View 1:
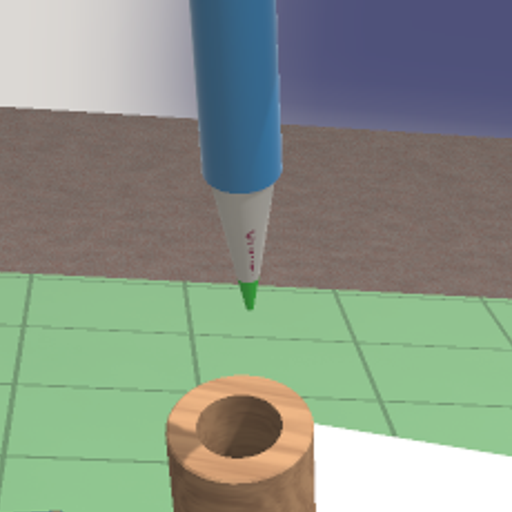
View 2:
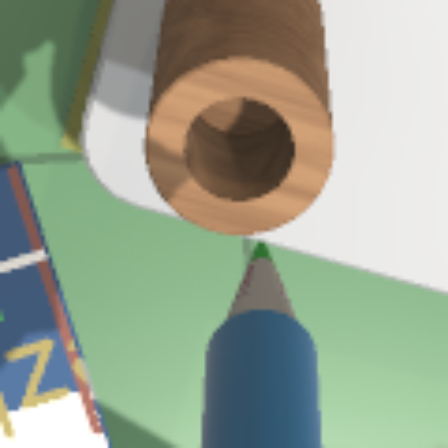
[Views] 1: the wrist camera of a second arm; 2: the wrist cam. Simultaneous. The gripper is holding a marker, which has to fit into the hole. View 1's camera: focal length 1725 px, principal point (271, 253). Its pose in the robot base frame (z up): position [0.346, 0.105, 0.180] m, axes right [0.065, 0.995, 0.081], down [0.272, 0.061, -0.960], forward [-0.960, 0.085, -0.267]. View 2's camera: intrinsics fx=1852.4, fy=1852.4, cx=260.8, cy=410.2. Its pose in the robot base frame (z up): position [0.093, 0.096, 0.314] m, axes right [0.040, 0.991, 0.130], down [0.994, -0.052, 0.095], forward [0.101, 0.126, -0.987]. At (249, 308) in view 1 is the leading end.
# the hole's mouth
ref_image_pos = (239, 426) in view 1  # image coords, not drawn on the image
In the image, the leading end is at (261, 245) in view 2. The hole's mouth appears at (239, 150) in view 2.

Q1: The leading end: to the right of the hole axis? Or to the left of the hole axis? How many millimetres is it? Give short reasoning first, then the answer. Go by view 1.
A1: Leading end at (249, 308), hole at (239, 426)
Gap along the axis ≈ 26.6 mm
Pushed straight in, it lands at (256, 428)
Its miss has a component of 17.2 px to the right
Scale that way ≈ 6.13 px/mm
Offset = 17.2 / 6.13 = 2.8 mm
=> right, 2.8 mm
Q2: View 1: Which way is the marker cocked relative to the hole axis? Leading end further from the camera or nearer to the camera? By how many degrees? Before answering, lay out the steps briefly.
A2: If it were straight, the marker would be seen about 48° from end-on
It's seen about 48° from end-on
Its tail end leans 48 - 48 = 0°
=> 0°
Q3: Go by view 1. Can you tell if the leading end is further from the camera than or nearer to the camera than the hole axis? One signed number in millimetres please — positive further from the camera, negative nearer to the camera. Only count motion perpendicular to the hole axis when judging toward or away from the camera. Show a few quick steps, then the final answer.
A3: View 1: leading end at (249, 308), hole at (239, 426)
View 2: leading end at (261, 245), hole at (239, 150)
Let g be the gap along the axis, d the offset away from view 1's camera, and s the offset to the right in view 1
s ≈ 2.8 mm
In view 1 it looks 17.7 mm out along the axis: 0.69 g + 0.72 d - 0.01 s = 17.7
In view 2 it looks 10.9 mm out along the axis: 0.38 g - 0.92 d - 0.04 s = 10.9
Solving: g = 26.7 mm, d = -0.9 mm
=> -0.9
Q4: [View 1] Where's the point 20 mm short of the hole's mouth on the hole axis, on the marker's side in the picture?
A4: (233, 337)
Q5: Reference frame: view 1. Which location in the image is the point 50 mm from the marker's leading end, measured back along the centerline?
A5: (234, 33)
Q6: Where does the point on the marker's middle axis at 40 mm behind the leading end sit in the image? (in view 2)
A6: (261, 423)
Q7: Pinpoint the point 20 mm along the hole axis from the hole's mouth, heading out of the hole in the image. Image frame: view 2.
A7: (237, 215)
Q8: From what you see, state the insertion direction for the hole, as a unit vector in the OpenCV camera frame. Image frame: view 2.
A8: [0.00, -0.51, 0.86]
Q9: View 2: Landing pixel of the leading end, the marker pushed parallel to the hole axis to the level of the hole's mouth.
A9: (261, 156)
